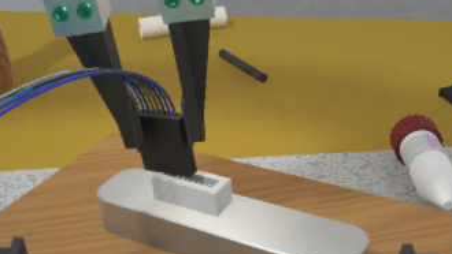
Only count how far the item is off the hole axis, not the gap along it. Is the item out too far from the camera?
Yes
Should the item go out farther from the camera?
No
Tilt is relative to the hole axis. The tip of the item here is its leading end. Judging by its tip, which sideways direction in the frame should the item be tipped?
Left
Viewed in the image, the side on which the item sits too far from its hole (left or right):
Left
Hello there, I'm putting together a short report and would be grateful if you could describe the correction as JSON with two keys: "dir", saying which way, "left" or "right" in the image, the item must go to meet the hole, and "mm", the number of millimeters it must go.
{"dir": "right", "mm": 7.6}
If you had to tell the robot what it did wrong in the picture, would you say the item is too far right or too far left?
I'd say it's too far left.
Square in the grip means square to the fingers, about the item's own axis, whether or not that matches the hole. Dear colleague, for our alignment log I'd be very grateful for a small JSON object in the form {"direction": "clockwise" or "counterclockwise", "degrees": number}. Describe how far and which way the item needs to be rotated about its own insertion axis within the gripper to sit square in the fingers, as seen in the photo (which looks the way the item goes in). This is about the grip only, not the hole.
{"direction": "counterclockwise", "degrees": 29}
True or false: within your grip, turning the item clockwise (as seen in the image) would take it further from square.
True
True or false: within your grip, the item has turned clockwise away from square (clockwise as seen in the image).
True
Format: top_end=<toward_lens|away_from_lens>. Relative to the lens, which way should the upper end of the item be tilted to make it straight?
top_end=toward_lens
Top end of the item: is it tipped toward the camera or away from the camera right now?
away
